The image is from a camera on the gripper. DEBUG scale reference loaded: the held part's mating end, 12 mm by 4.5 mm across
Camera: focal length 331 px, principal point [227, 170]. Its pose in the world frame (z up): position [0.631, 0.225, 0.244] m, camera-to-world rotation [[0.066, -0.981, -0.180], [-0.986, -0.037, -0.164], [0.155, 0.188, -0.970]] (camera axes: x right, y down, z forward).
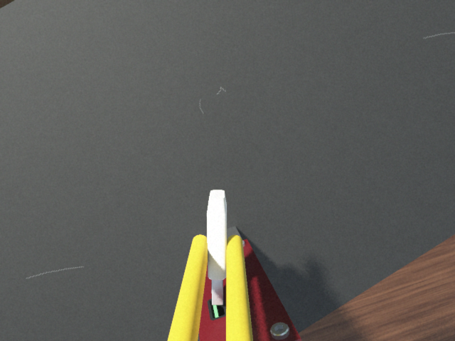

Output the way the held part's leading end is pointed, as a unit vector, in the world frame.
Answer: [-1.00, -0.07, -0.02]
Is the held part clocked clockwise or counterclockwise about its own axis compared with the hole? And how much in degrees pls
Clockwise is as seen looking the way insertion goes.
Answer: Clockwise, 9 deg
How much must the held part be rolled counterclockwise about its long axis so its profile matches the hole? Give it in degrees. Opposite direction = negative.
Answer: 9
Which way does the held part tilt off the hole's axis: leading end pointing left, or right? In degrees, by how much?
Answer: Left, 15 deg
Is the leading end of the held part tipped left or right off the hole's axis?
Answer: Left
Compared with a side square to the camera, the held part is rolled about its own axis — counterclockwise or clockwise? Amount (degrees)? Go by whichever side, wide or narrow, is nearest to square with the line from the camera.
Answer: Clockwise, 2 deg
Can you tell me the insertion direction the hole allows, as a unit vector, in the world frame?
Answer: [-0.95, -0.32, 0.00]
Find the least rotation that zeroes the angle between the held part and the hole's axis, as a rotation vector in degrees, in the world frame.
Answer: [0, 1, 15]
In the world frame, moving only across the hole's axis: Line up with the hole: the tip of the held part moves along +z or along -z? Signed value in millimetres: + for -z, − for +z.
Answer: -1
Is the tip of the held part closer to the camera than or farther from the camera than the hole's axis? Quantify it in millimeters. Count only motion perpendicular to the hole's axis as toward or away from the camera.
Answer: 0 mm
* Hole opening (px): [217, 307]
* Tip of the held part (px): [217, 296]
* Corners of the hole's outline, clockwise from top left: [209, 300], [220, 297], [225, 314], [212, 318]
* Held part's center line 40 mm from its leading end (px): [217, 205]
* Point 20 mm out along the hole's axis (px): [204, 265]
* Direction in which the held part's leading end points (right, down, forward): [0.00, 0.98, 0.21]
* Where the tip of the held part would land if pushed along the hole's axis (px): [220, 305]
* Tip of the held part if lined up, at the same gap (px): [214, 298]
